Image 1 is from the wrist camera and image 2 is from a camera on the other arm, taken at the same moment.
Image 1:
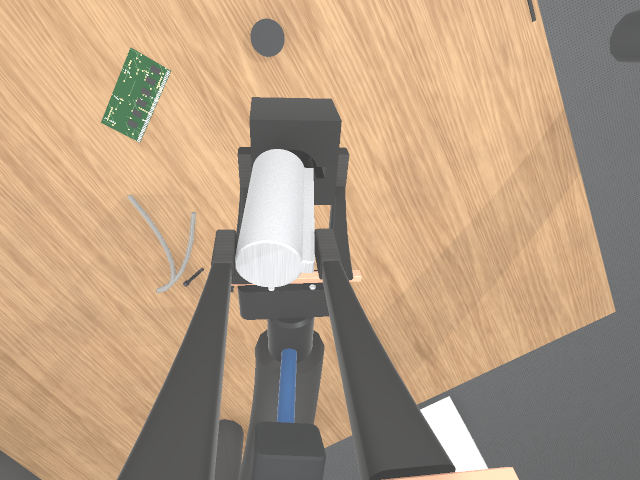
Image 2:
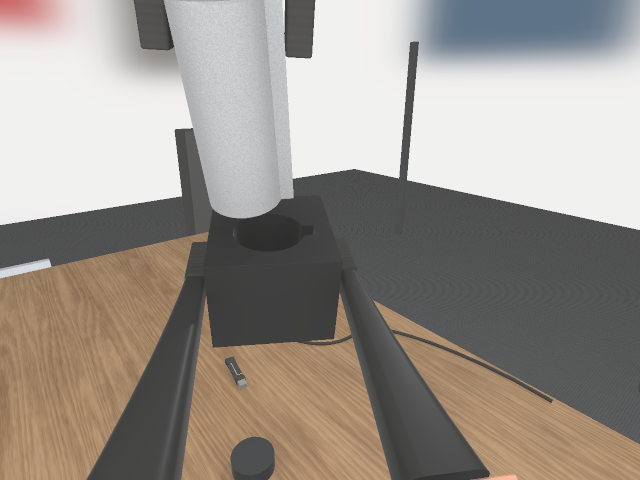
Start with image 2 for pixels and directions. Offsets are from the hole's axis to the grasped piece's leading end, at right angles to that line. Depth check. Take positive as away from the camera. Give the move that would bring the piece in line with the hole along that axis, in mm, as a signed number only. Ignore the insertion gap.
-7.6

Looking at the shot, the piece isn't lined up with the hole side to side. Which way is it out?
Left

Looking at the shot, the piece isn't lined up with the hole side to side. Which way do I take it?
Right

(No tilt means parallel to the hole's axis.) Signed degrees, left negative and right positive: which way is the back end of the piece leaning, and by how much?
-5°

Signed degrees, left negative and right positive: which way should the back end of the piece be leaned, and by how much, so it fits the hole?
+5°

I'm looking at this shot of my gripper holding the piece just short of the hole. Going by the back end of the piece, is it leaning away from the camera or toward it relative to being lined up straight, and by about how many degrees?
Toward the camera, 7°
